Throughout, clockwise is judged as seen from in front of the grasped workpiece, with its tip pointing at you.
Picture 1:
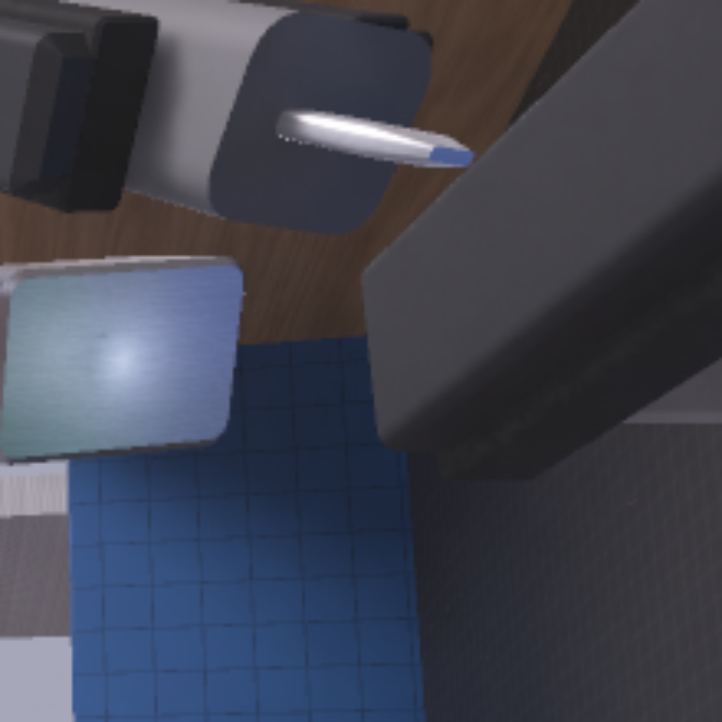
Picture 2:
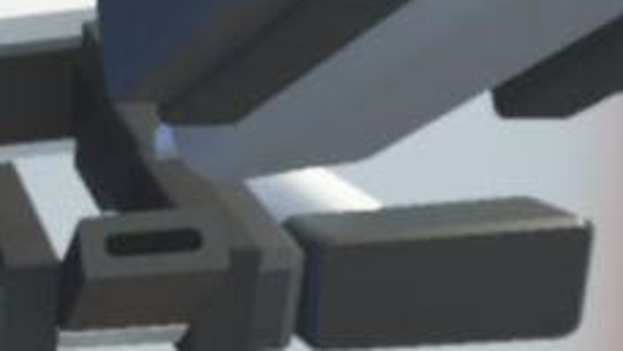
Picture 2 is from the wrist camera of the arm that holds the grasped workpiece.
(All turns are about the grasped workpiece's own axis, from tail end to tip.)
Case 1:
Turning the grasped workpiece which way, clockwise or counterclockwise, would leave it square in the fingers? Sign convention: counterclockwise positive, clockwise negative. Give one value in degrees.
7.9
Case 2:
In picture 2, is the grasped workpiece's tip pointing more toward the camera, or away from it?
Away
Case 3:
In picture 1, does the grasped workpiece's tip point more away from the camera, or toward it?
Toward
